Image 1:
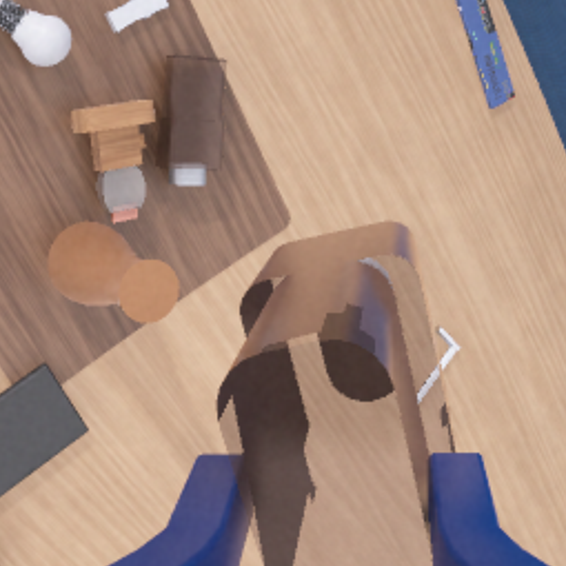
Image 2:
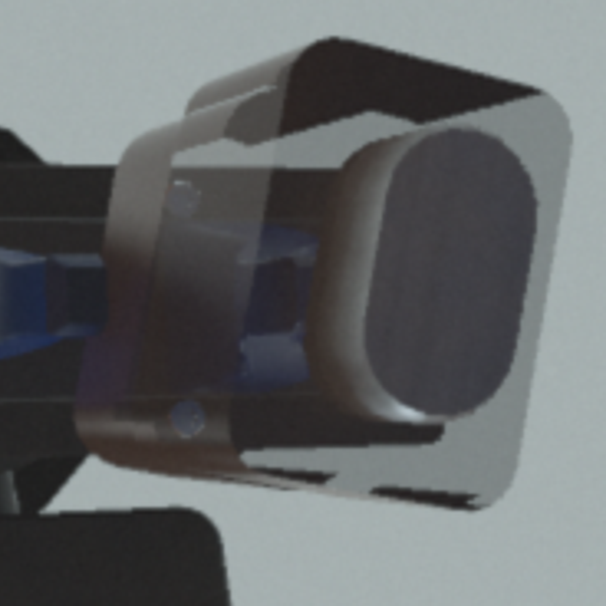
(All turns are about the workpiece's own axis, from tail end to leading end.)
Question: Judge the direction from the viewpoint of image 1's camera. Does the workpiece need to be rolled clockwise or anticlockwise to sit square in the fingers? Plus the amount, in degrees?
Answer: clockwise, 12 deg
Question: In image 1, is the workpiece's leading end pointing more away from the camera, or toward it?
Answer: away
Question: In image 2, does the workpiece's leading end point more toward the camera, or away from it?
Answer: toward
